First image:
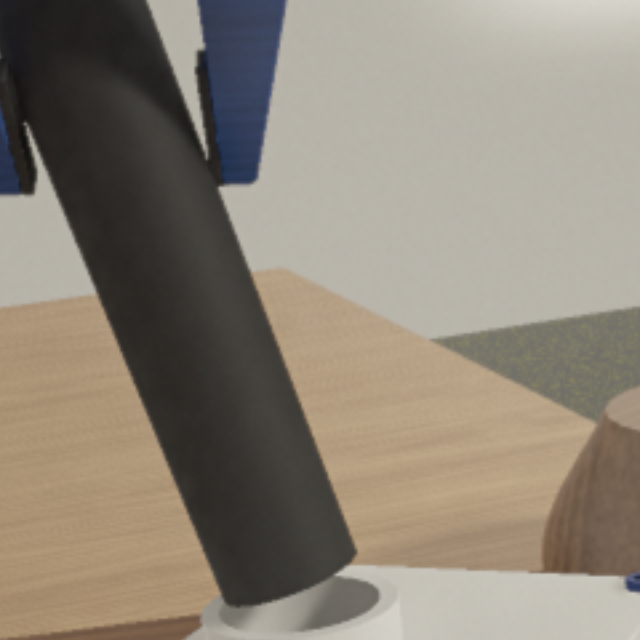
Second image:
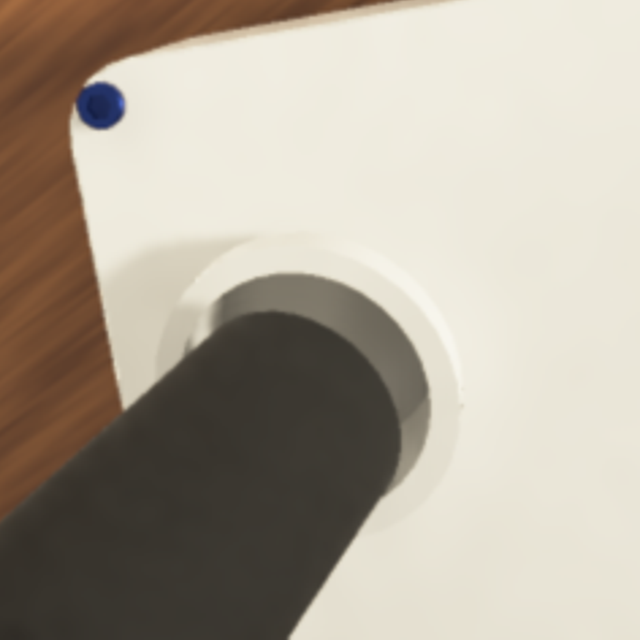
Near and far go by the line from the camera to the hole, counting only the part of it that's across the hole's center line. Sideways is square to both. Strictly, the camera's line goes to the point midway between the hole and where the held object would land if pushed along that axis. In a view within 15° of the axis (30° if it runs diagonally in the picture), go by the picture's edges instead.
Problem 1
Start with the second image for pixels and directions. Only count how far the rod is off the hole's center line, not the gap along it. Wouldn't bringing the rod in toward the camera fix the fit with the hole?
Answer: Yes

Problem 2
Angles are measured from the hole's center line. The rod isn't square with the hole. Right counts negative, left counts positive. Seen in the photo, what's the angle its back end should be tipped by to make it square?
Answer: -8°

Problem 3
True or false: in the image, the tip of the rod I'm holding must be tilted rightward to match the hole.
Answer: False

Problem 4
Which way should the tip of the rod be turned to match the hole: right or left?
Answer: Left

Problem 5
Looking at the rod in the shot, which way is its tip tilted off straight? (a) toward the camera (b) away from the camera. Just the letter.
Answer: a
